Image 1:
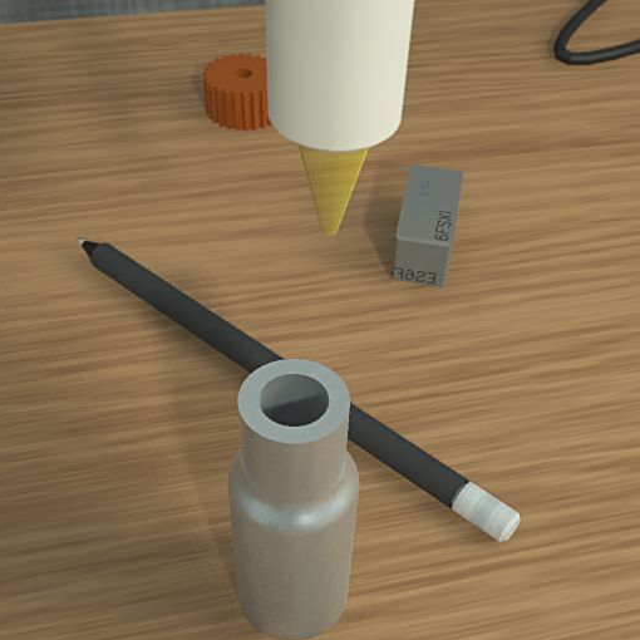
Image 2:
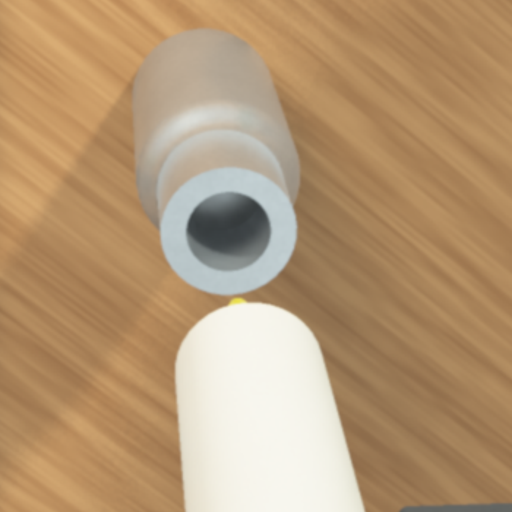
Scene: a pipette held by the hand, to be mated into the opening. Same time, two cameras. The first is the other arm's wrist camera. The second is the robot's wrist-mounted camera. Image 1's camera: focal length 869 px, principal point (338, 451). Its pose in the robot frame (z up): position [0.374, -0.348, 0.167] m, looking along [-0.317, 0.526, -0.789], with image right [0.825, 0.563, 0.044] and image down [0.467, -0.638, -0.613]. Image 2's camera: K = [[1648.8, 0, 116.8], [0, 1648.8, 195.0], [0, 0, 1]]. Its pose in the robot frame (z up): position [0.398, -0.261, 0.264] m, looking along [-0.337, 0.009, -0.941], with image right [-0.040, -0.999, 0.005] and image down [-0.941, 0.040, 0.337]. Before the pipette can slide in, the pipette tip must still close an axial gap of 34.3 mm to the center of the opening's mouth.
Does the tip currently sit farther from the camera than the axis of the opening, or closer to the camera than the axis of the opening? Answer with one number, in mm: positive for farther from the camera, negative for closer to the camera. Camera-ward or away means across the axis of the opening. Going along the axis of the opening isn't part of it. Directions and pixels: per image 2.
-5
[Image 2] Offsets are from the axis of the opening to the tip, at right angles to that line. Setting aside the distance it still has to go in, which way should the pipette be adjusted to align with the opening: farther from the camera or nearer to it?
Farther
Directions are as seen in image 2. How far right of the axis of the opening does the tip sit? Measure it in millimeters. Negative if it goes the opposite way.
-1
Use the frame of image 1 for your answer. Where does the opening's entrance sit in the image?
(294, 399)
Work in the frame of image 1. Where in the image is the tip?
(329, 230)
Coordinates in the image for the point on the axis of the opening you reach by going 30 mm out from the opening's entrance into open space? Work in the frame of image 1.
(294, 248)
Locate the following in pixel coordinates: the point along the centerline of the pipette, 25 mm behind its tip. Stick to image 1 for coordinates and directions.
(338, 34)
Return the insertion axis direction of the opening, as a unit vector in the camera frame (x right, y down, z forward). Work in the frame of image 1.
[-0.04, 0.61, 0.79]
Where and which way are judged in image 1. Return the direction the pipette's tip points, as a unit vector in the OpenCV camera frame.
[-0.05, 0.62, 0.79]
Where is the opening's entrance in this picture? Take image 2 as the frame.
(228, 231)
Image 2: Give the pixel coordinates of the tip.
(237, 306)
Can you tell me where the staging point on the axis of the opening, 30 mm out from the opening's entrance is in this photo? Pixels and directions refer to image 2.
(246, 326)
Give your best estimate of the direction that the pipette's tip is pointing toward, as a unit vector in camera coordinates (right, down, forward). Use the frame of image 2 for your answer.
[0.00, -0.34, 0.94]
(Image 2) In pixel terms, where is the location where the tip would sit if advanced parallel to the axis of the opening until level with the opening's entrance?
(218, 200)
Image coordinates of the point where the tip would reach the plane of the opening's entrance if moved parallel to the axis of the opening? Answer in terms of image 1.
(321, 407)
